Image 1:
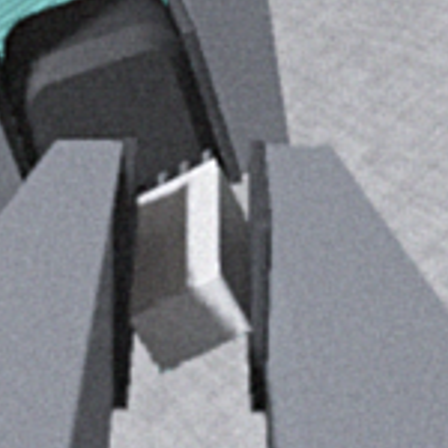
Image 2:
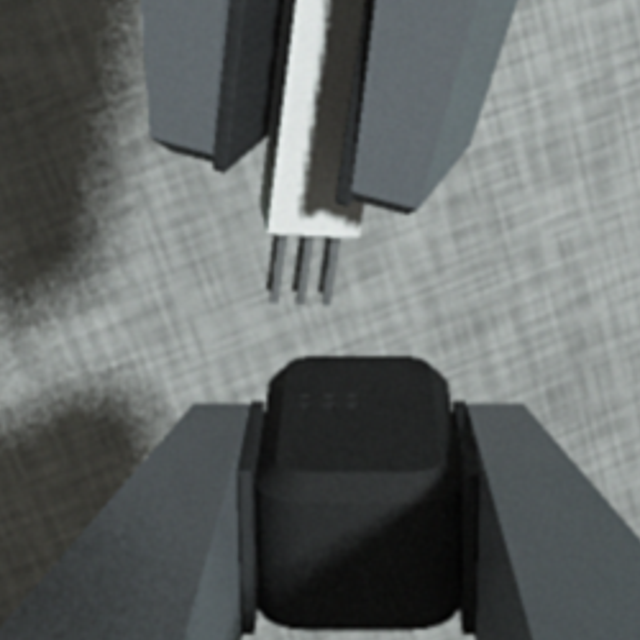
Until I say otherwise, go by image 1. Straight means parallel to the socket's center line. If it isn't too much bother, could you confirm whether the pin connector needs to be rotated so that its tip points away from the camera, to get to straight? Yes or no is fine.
No

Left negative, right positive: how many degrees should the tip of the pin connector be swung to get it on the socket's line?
-7.9°

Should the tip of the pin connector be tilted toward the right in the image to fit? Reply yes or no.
no

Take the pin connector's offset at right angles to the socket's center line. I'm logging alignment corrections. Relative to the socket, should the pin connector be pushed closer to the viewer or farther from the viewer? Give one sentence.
It should be pushed farther from the viewer.

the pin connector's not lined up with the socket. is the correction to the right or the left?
to the left

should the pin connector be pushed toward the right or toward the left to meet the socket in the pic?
toward the left

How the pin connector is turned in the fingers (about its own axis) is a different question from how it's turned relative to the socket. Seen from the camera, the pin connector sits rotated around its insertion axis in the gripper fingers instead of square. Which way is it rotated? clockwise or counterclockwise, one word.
counterclockwise

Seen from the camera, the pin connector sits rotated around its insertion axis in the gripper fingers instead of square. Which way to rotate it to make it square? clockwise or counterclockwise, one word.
clockwise

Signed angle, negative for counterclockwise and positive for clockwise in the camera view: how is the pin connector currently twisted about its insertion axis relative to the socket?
-11.2°
